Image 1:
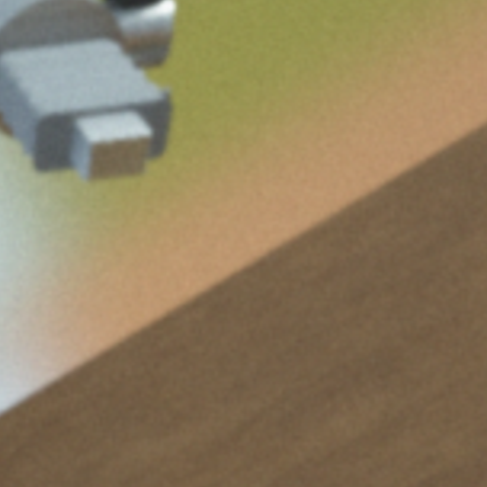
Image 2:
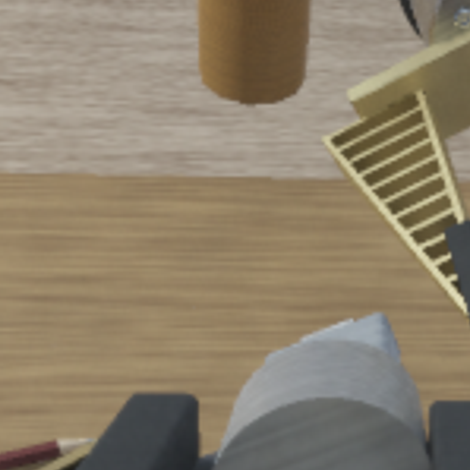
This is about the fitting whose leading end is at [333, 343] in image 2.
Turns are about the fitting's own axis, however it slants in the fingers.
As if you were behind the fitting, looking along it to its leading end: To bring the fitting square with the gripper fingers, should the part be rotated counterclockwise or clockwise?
Clockwise
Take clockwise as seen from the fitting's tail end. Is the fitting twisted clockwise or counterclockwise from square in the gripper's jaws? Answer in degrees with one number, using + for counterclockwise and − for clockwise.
+22
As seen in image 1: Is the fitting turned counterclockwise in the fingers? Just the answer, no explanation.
No
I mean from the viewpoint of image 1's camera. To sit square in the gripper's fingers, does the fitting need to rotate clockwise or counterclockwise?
Counterclockwise
